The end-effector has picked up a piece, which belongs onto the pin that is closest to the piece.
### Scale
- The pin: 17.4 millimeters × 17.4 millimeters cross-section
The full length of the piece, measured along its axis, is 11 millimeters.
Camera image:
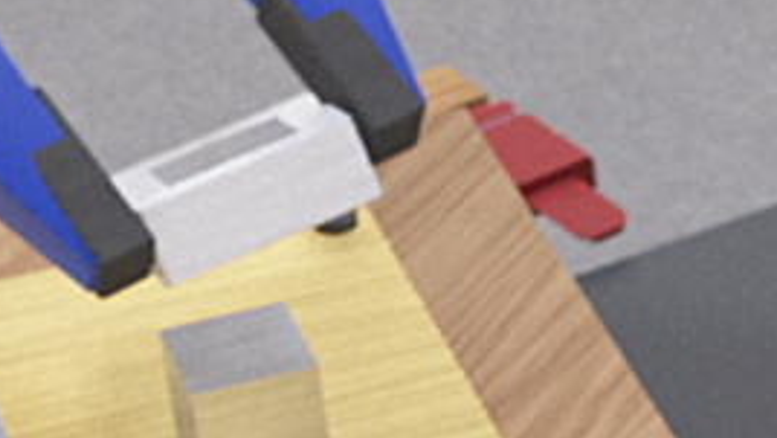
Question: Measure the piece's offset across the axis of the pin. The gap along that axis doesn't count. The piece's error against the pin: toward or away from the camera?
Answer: Toward
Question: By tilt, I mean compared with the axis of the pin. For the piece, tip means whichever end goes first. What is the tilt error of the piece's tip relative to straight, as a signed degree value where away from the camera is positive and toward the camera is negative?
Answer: -20.4°
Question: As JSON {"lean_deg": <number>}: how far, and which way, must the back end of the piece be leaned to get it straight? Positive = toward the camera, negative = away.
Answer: {"lean_deg": 20.4}
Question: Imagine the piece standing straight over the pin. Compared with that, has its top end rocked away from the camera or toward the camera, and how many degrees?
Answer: Away from the camera, 20.4 degrees.
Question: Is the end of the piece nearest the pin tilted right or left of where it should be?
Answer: right
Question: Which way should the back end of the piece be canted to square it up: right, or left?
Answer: It should be canted right.
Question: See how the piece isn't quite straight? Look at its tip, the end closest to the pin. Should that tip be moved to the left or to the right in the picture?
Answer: Left
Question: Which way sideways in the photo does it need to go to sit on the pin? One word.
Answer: left
